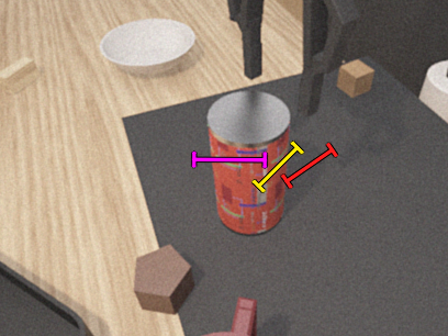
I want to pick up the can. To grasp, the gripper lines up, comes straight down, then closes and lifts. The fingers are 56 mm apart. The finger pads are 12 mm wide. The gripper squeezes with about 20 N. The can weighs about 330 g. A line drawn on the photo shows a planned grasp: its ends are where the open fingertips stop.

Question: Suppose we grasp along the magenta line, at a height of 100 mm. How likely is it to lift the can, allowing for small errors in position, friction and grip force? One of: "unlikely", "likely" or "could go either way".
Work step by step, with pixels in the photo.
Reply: Open fingertips: (194, 159) and (264, 160)
Way in: a finger hits the can at (265, 134).
Answer: unlikely
